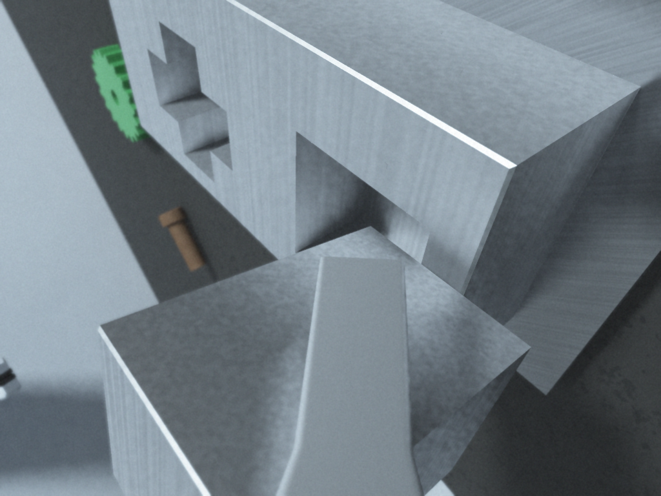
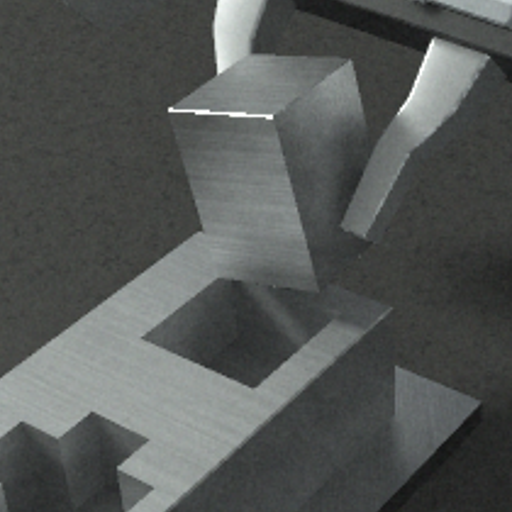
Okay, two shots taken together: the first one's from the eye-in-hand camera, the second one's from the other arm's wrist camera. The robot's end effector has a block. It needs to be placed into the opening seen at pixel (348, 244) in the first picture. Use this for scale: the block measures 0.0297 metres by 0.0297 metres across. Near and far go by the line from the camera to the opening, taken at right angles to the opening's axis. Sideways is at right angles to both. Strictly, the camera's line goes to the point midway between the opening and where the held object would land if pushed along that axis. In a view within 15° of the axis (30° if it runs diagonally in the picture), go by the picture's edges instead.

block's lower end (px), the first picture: (413, 348)
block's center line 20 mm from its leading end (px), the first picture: (322, 406)
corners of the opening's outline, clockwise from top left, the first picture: (295, 130), (430, 230), (396, 348), (295, 252)
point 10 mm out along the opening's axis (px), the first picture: (307, 268)
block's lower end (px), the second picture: (304, 253)
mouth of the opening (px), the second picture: (241, 325)
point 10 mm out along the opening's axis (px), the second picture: (238, 289)
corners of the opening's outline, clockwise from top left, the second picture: (140, 338), (230, 267), (341, 312), (253, 389)
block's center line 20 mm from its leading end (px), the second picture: (284, 177)
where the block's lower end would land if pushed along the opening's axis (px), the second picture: (306, 276)
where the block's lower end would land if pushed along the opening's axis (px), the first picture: (439, 326)
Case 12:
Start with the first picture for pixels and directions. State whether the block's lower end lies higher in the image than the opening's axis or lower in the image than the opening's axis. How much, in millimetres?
21.3 mm lower
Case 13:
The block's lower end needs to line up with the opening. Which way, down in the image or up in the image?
up
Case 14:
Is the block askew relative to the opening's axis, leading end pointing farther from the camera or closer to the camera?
farther
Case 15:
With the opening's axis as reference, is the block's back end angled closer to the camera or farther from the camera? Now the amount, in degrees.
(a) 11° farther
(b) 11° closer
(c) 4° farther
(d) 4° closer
b
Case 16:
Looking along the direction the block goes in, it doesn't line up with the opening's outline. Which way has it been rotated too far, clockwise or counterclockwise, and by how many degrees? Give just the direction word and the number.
counterclockwise 2
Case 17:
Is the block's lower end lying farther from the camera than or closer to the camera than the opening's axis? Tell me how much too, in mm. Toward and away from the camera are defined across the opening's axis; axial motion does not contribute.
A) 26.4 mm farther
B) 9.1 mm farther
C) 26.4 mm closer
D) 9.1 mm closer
D
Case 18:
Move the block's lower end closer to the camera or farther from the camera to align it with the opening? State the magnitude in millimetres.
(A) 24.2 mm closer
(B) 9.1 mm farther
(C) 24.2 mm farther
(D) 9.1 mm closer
B
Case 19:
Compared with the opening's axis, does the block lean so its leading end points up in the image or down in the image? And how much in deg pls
6° down
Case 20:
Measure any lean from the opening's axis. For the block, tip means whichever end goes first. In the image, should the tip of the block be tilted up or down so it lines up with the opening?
up
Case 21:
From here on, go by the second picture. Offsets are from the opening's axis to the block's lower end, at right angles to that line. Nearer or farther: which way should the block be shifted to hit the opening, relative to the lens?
Nearer
